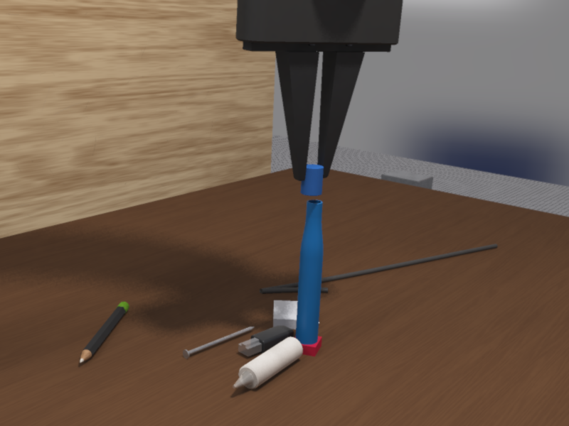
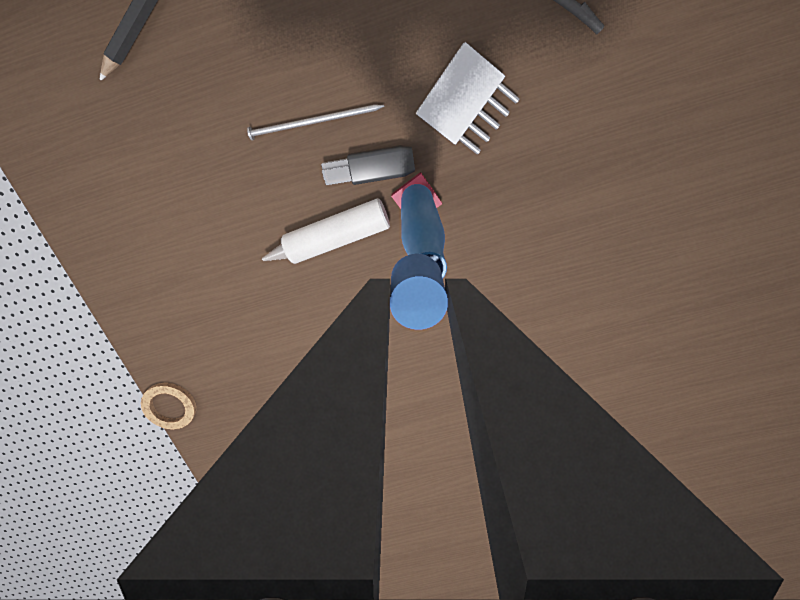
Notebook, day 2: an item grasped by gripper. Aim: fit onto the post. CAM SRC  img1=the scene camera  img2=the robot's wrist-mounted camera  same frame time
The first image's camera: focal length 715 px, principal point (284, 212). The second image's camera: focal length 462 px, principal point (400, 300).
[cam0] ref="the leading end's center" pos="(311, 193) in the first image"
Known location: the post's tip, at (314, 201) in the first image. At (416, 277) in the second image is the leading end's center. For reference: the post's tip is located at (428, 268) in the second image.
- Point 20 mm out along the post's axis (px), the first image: (316, 176)
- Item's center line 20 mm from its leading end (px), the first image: (312, 167)
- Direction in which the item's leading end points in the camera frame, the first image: [-0.05, 0.96, 0.27]
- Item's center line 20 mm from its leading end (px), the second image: (418, 302)
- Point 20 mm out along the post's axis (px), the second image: (432, 290)
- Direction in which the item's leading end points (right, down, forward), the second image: [0.00, -0.40, 0.92]
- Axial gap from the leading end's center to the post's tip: 7 mm
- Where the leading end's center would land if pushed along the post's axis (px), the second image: (415, 270)
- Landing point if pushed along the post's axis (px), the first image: (310, 202)
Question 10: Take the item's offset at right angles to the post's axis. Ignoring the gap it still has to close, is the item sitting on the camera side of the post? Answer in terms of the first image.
Yes
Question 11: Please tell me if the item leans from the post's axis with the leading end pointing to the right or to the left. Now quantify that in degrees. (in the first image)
0 deg
